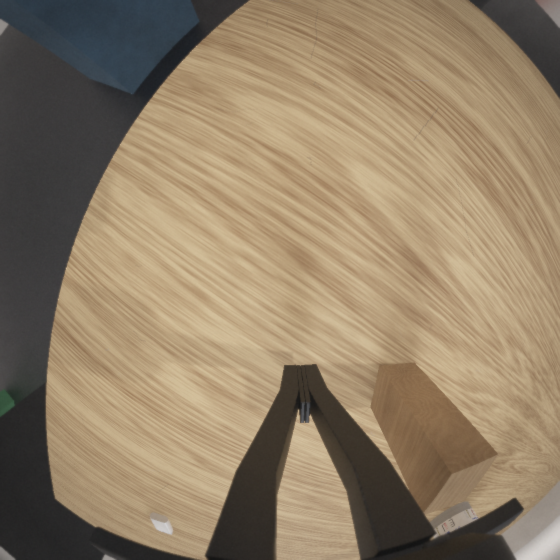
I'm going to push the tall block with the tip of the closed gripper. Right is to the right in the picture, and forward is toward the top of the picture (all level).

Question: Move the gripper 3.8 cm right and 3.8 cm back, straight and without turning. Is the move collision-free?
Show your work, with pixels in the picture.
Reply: Path of the gripper's tip: [300, 374] to [363, 423]
Height above the table: 1.2 cm to 1.2 cm
After 3.4 cm, a finger hits the tall block at [425, 511].
Answer: No.
